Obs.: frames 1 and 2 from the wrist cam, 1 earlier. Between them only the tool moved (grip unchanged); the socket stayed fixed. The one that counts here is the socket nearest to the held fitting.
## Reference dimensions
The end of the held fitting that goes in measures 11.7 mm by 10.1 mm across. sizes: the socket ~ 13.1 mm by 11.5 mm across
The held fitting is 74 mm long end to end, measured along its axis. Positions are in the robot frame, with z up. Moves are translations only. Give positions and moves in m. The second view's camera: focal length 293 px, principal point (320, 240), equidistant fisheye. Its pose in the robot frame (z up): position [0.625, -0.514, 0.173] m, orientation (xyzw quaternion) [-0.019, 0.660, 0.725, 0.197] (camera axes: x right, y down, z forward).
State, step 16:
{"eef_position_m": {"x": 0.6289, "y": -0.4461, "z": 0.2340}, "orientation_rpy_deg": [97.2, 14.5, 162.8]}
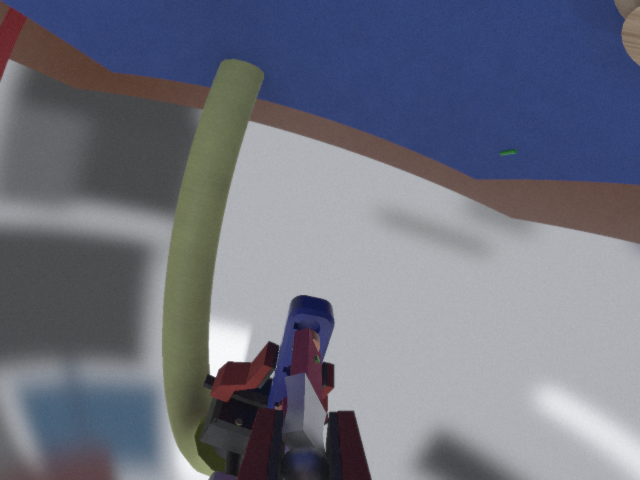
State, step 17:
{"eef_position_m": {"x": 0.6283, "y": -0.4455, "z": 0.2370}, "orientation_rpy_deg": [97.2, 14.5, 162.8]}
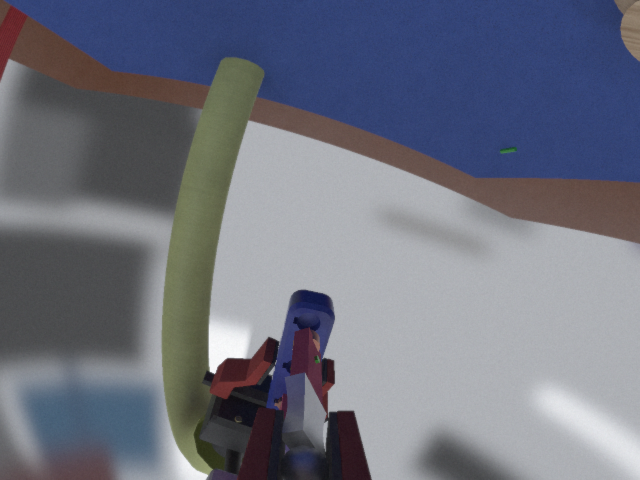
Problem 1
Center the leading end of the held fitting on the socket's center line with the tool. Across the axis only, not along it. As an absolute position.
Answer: {"x": 0.6282, "y": -0.4455, "z": 0.2370}

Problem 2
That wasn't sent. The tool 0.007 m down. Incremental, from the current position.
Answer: {"x": 0.0000, "y": 0.0000, "z": -0.0070}
